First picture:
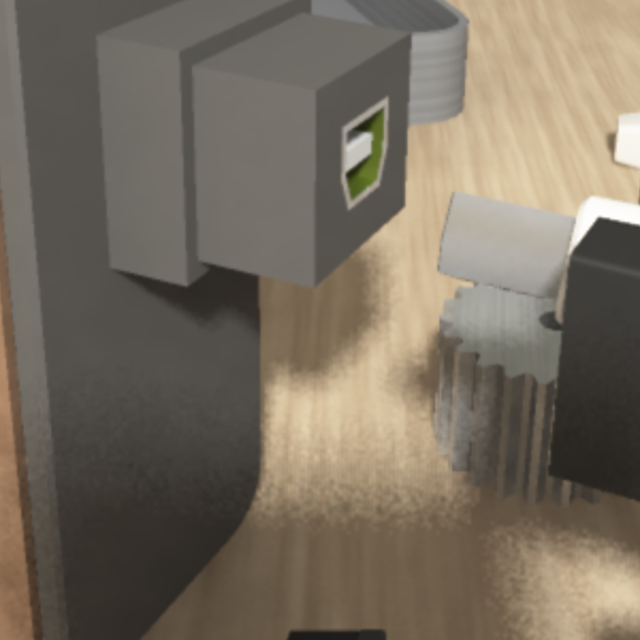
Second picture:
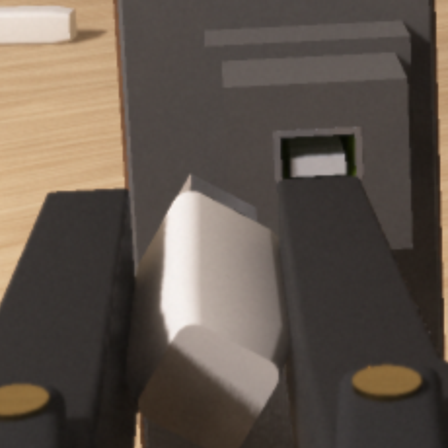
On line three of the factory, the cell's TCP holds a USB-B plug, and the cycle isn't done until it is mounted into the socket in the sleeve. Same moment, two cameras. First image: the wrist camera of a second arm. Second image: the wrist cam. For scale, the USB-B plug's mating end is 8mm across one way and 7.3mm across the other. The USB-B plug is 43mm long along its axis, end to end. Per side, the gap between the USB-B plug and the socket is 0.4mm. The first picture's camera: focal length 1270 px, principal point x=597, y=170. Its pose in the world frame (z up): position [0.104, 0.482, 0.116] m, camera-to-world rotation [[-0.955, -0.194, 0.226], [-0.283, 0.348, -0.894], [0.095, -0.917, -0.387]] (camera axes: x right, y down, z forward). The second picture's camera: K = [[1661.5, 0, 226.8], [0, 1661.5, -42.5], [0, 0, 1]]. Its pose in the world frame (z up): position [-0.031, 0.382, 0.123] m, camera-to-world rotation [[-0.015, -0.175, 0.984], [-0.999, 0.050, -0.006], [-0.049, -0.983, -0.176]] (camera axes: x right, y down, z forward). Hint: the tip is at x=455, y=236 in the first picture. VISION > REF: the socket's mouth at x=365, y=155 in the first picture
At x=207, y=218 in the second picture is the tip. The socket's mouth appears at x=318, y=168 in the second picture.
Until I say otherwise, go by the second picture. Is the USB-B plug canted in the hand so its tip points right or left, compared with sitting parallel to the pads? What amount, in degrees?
0°

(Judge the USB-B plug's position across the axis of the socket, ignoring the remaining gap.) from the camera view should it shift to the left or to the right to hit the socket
to the right

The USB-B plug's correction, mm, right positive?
13.1 mm

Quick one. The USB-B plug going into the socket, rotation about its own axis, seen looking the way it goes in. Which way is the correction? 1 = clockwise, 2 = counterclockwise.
2
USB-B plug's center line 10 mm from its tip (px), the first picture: x=559, y=259
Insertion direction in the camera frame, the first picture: [-0.95, -0.19, 0.23]
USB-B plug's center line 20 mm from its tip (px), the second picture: x=207, y=286
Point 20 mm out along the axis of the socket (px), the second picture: x=331, y=225
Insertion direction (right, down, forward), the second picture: [-0.01, -0.18, 0.98]
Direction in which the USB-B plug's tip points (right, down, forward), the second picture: [-0.01, -0.18, 0.98]
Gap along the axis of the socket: 15.5 mm
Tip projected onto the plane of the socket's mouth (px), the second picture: x=206, y=174
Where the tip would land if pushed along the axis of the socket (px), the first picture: x=302, y=202

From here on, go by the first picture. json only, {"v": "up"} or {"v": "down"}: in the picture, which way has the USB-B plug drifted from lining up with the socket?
{"v": "down"}
